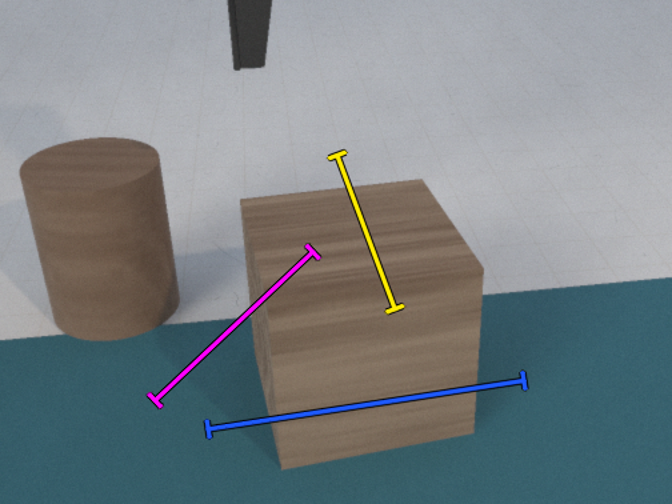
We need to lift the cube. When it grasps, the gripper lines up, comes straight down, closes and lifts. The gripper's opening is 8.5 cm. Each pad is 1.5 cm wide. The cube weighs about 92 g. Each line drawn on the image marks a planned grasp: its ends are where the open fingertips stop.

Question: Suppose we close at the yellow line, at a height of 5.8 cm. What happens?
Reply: The fingers miss it, and close on air.
